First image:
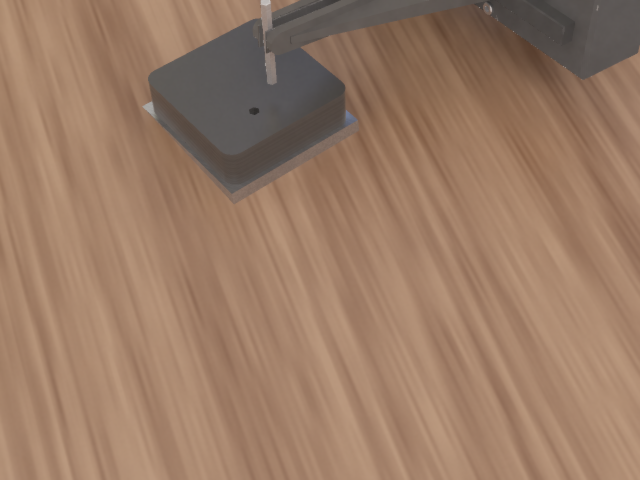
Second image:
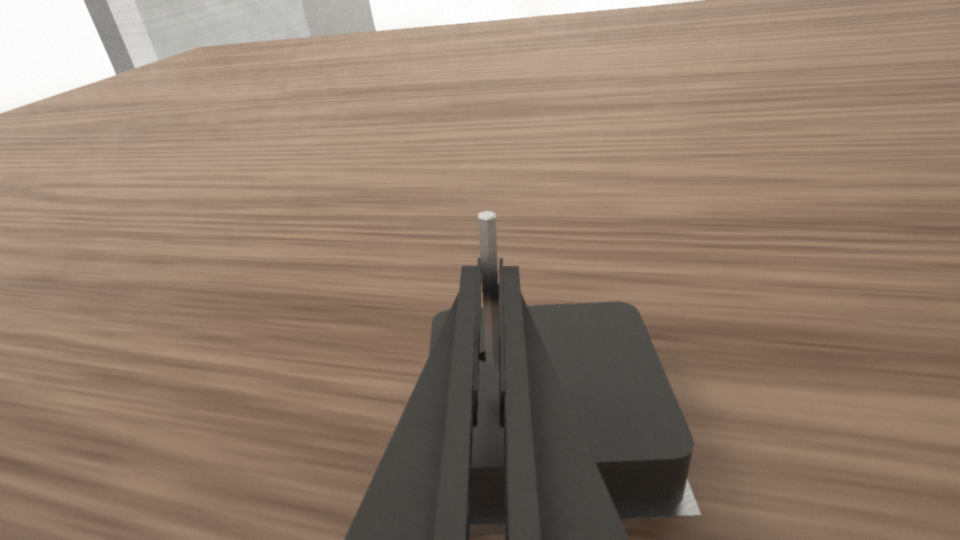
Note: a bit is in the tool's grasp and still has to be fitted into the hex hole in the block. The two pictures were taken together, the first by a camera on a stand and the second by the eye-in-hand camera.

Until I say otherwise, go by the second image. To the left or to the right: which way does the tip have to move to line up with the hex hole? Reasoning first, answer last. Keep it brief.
Tip at (493,360), hex hole at (484,356)
Gap along the axis ≈ 6.9 mm
Pushed straight in, it lands at (494,383)
Its miss has a component of 8.5 px to the right
Scale that way ≈ 4.15 px/mm
Offset = 8.5 / 4.15 = 2.0 mm
Answer: Left
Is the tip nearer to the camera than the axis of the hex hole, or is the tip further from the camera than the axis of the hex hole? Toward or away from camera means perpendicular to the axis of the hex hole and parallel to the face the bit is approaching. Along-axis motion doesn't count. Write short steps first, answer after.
The second image: tip at (493,360), hex hole at (484,356)
The first image: tip at (271,81), hex hole at (254,111)
Let g be the gap along the axis, d the offset away from the second image's camera, and s the offset to the right in the second image
s ≈ 2.0 mm
In the second image it looks -1.1 mm out along the axis: 0.77 g + 0.63 d - 0.01 s = -1.1
In the first image it looks 9.9 mm out along the axis: 0.72 g - 0.37 d + 0.58 s = 9.9
Solving: g = 6.9 mm, d = -10.2 mm
Answer: Nearer
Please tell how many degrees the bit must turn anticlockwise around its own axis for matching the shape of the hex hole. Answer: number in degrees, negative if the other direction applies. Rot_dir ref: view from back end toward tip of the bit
1
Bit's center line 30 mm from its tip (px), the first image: (266,17)
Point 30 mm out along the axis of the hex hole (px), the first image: (247,48)
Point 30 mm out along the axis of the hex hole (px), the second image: (478,250)
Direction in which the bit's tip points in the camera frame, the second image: [0.05, 0.86, 0.52]
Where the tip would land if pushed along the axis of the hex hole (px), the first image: (273,95)
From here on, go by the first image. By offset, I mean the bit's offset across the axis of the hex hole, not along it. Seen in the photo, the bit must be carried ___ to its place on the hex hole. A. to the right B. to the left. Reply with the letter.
B
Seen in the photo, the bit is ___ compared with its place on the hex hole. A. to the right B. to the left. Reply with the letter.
A
